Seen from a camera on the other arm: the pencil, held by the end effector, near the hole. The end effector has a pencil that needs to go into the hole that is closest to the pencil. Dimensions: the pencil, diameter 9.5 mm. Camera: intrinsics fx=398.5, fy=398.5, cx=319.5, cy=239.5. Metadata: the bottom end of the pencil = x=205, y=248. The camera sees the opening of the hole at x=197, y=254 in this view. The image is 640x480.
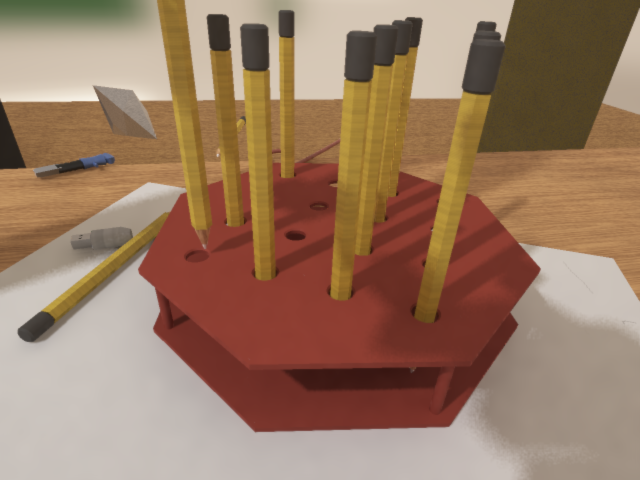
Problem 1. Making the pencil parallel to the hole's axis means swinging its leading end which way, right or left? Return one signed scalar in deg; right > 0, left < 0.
0
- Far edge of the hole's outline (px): x=196, y=248
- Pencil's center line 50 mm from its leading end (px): x=191, y=151
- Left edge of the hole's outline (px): x=185, y=256
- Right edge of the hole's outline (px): x=209, y=253
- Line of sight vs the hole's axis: 57°
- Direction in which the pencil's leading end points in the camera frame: [-0.04, 0.85, 0.53]
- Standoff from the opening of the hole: 3.5 mm
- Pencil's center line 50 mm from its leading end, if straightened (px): x=191, y=151
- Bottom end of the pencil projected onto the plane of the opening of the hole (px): x=206, y=254
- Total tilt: 0°
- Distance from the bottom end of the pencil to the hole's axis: 4.2 mm
